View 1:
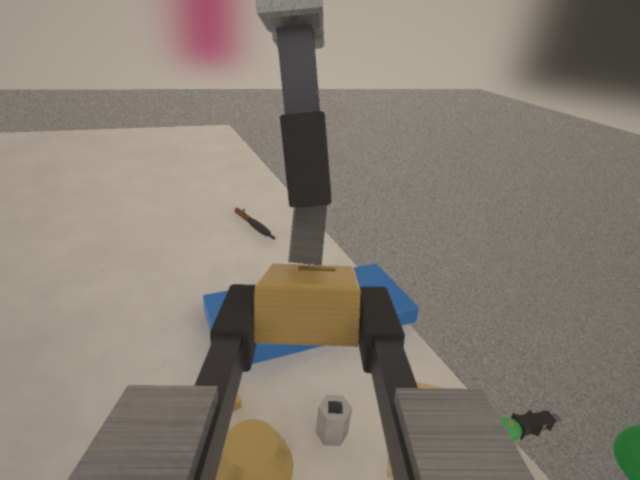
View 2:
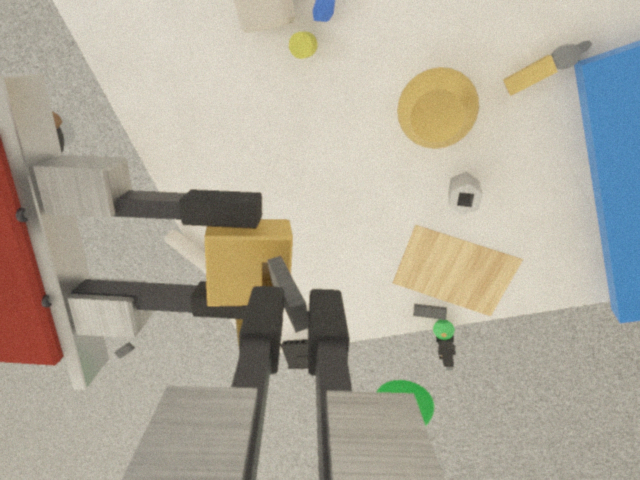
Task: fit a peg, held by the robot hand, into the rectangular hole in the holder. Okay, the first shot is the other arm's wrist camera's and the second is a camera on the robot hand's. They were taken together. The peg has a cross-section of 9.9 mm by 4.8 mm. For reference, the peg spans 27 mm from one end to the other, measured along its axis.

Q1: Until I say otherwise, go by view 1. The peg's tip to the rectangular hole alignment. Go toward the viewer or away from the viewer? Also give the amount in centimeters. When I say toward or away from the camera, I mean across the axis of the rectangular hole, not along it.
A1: 0.19 cm toward

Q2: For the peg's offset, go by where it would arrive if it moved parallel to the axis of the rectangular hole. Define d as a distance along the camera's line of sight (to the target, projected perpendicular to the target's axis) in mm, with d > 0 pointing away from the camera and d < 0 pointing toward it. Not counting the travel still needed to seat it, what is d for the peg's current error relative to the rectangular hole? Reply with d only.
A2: 1.9

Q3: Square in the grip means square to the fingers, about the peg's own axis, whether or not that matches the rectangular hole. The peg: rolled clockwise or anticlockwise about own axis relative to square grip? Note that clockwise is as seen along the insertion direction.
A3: anticlockwise

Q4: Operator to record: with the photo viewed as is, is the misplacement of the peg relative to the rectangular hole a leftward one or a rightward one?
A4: Leftward

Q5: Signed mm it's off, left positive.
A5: 3.8 mm

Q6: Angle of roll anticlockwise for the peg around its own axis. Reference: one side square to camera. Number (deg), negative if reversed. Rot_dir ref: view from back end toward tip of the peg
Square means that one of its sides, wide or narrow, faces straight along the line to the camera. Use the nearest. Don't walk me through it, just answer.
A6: 10

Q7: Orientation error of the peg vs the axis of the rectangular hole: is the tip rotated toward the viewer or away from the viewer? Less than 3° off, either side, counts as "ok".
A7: toward

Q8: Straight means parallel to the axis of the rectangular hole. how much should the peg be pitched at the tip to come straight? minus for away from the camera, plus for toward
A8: -12°

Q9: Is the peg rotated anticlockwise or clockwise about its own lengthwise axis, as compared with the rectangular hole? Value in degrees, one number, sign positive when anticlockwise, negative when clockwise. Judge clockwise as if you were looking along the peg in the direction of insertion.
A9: 13

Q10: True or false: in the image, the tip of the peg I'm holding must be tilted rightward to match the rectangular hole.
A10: True

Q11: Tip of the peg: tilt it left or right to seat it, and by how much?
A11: Right by 4°
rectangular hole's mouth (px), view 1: (316, 268)
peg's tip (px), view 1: (304, 263)
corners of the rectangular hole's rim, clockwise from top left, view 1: (299, 266), (334, 267), (335, 271), (297, 270)
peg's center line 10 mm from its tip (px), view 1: (307, 232)
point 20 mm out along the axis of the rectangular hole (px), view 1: (318, 203)
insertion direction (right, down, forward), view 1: [-0.03, 0.99, 0.13]
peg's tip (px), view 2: (276, 269)
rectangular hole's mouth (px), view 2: (271, 277)
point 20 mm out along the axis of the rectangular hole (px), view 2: (273, 310)
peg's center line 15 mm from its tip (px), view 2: (289, 294)
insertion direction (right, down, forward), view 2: [-0.15, -0.43, 0.89]
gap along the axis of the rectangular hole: 0.11 cm
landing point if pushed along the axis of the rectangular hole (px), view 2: (276, 267)
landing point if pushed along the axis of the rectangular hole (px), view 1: (304, 267)

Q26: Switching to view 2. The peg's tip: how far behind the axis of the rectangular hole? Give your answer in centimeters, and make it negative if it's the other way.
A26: -0.36
